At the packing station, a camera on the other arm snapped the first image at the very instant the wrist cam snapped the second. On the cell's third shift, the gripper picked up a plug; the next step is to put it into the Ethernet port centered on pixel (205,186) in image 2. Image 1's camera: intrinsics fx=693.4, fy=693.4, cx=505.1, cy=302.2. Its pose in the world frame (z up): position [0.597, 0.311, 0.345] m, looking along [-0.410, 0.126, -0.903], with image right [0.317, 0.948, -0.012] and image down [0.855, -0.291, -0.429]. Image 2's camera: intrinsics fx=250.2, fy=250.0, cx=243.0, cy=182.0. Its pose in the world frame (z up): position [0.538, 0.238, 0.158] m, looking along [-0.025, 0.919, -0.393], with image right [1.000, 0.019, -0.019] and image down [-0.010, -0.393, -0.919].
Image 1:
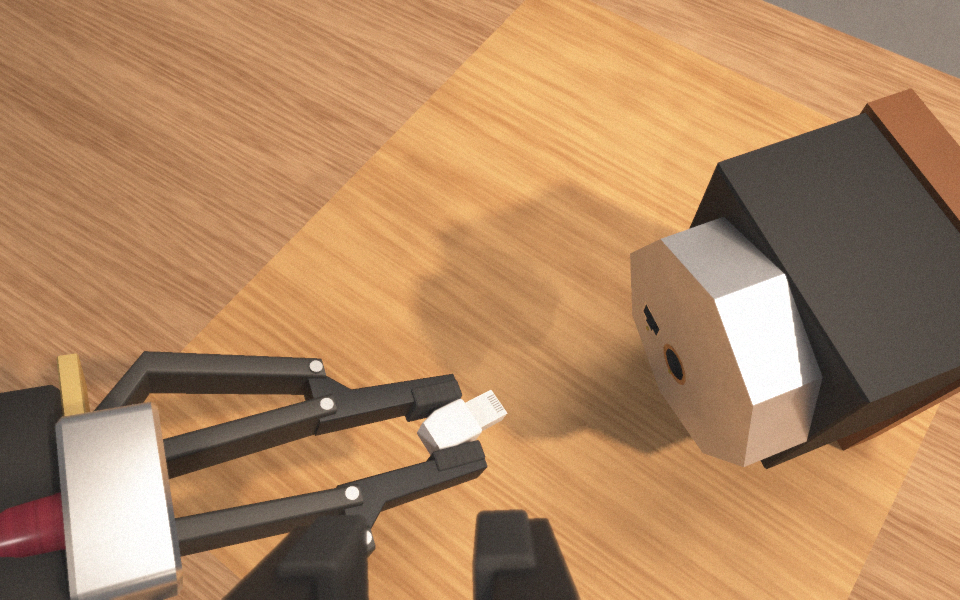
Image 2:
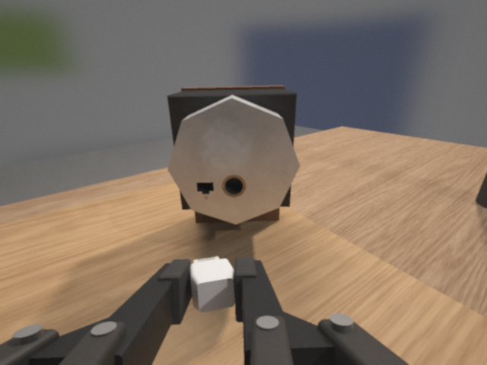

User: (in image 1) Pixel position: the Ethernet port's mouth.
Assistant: (651, 320)
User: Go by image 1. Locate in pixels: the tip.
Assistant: (496, 404)
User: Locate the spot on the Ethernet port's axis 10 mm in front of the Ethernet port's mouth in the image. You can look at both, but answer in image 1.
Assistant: (629, 328)
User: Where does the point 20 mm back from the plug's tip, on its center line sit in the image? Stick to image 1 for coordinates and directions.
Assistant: (457, 425)
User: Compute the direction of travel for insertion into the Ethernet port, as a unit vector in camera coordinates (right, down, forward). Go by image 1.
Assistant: [0.93, -0.33, 0.14]
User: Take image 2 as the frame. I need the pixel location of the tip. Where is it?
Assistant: (206, 265)
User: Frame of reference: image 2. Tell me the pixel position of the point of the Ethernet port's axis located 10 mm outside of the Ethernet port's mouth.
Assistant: (203, 192)
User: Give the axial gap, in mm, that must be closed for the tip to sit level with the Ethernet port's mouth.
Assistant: 71 mm
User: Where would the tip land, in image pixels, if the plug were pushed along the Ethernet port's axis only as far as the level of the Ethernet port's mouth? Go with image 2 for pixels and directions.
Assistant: (217, 197)
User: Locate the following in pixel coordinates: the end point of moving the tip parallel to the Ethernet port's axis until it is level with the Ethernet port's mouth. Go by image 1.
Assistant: (656, 345)
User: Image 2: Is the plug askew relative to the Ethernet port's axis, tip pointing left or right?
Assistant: Left
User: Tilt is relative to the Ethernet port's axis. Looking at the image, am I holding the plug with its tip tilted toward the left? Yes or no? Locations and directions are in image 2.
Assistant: Yes
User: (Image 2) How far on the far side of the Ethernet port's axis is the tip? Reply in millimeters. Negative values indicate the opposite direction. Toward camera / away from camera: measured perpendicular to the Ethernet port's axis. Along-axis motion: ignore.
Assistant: 7
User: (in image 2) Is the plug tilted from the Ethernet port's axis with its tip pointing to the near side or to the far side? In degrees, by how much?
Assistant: 26.1° to the far side
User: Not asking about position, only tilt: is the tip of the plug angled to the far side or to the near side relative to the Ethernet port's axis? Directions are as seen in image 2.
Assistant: Far side
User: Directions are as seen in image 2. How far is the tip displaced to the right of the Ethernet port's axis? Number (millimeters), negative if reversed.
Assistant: 10
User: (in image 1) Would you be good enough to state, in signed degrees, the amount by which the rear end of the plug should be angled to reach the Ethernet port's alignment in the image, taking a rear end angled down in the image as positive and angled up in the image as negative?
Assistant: -5.8°
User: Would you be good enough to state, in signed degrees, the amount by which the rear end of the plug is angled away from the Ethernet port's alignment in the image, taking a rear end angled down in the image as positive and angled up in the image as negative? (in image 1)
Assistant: +5.8°
